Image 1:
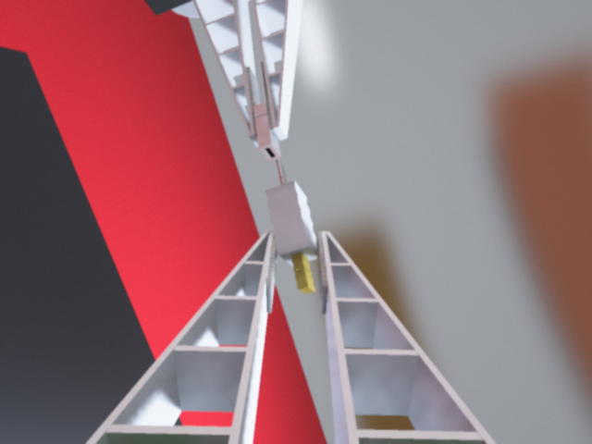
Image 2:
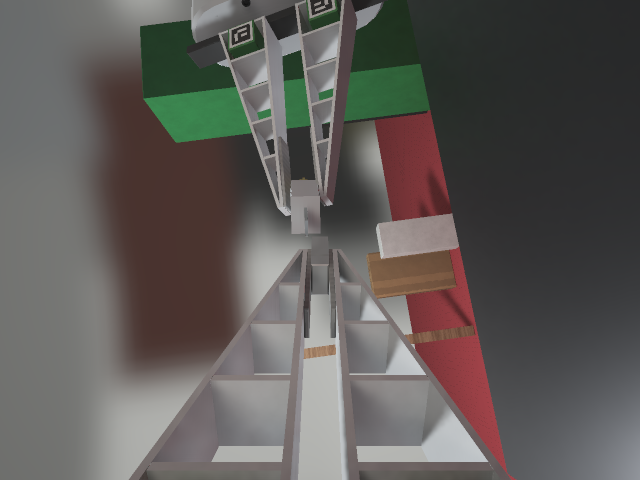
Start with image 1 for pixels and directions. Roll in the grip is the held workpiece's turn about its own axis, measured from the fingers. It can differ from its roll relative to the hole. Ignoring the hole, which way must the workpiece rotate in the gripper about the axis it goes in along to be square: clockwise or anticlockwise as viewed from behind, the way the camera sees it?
clockwise
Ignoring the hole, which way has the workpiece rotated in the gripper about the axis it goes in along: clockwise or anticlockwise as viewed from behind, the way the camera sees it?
anticlockwise
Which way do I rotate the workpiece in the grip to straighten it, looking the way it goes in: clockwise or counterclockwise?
clockwise
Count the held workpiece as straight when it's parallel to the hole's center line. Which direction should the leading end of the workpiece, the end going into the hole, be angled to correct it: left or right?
right
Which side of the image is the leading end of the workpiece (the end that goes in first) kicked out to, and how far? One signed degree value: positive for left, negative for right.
3.0°
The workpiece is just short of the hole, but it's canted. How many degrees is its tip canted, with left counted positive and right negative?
+3.0°
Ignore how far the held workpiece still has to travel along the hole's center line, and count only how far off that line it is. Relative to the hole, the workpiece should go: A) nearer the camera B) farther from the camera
B
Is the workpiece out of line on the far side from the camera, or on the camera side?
On the camera side, 7 mm.
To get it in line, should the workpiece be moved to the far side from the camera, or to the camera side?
To the far side from the camera, 7 mm.
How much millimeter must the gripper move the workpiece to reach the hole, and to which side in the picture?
4 mm to the left
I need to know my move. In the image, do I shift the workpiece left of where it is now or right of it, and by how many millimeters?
Left of it, 4 mm
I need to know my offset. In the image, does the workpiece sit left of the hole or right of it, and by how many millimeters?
Right of it, 4 mm
